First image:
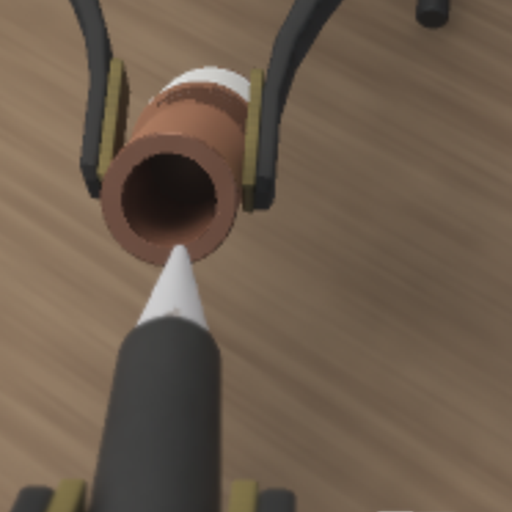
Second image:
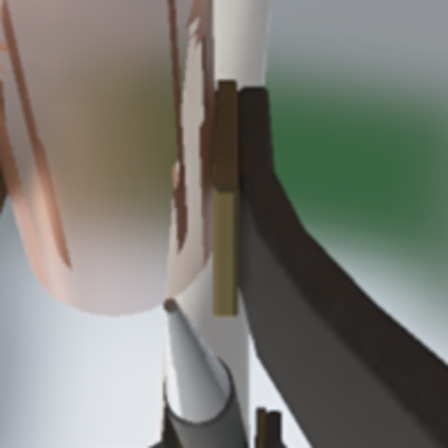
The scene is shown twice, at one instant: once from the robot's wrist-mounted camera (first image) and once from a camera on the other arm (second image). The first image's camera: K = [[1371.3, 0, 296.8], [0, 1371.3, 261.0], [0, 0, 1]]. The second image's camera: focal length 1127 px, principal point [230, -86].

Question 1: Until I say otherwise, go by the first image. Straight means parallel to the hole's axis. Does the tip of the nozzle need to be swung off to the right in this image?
Yes.
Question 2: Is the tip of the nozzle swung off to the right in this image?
No.
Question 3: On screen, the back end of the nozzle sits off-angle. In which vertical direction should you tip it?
Up
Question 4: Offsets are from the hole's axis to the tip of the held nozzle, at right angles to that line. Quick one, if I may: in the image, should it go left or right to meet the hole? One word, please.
left
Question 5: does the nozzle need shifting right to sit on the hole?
no
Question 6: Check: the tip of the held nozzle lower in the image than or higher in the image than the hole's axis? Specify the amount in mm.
2.7 mm lower
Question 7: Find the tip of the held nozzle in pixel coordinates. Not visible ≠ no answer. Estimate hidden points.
[180, 252]
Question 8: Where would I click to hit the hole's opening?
[169, 200]
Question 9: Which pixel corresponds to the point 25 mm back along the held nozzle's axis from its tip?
[174, 313]
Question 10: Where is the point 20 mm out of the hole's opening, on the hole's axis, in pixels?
[155, 224]
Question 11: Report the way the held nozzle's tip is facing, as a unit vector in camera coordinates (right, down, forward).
[-0.05, -0.31, 0.95]
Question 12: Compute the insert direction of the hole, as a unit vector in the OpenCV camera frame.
[0.01, -0.22, 0.98]
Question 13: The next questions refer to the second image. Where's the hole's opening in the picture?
[121, 224]
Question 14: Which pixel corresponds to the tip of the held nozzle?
[170, 305]
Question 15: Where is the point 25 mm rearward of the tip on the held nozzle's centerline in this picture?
[188, 360]
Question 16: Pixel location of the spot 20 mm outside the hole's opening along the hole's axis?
[132, 299]
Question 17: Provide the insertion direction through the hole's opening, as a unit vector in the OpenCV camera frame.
[0.00, -0.68, -0.73]
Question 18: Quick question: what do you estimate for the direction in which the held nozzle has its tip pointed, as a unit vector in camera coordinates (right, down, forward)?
[-0.07, -0.61, -0.79]
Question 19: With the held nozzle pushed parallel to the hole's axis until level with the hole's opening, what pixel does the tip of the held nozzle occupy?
[161, 205]
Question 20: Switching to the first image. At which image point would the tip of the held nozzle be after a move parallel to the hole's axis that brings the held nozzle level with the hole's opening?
[196, 216]
